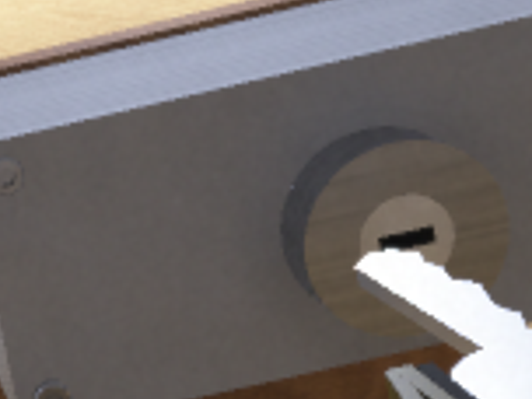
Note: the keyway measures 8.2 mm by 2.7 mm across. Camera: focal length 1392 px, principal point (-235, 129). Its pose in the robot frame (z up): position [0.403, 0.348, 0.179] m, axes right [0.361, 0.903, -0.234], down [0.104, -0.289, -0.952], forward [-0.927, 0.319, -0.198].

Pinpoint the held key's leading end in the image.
(379, 261)
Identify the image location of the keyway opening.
(406, 240)
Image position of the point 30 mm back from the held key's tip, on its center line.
(511, 340)
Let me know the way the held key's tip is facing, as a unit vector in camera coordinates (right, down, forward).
[0.01, -0.16, 0.99]
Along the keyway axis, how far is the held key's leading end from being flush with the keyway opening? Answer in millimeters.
38 mm
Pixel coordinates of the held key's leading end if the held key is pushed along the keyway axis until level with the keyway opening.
(266, 184)
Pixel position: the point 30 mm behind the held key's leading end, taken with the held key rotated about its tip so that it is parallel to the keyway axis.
(512, 353)
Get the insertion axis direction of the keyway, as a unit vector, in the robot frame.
[-0.93, 0.37, 0.00]
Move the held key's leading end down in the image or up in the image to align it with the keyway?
Down
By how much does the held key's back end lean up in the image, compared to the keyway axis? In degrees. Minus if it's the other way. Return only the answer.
2
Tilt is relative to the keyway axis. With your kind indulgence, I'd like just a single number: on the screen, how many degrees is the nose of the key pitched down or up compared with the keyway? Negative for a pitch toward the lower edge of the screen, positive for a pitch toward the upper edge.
-2°
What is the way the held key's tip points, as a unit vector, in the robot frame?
[-0.93, 0.37, -0.04]
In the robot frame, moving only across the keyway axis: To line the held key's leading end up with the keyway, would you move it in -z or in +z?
-z
